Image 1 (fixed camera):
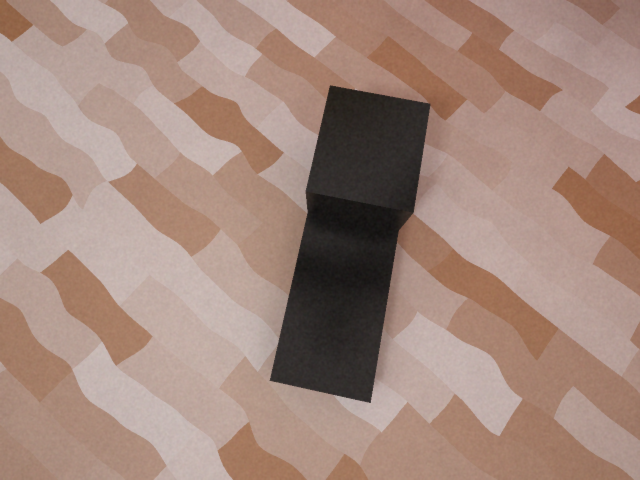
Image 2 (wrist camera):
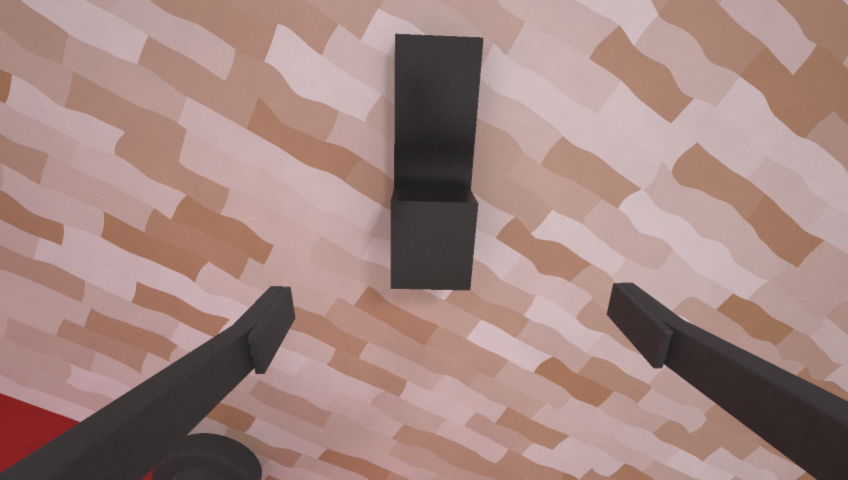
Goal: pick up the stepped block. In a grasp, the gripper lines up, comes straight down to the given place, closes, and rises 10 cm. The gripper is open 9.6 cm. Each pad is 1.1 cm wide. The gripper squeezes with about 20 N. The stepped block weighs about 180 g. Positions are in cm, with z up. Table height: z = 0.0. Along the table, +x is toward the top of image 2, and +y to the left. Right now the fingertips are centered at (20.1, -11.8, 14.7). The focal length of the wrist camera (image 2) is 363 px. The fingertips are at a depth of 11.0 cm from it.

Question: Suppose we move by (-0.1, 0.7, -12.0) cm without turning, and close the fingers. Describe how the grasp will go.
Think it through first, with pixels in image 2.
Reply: Open fingertips: (345, 201) and (501, 200)
Their height above the table: 2.7 cm
Way in: clear.
The fingers overlap it by 2.0 cm from their tips.
Width at the pads: 4.8 cm
Once gripped, the pads press on it head-on.
Weight: about 180 g
Center of mass: (432, 194), 0.1 cm horizontally from the middle of where it's gripped
The pads can hold that.
Answer: It's held firmly, and lifts cleanly.
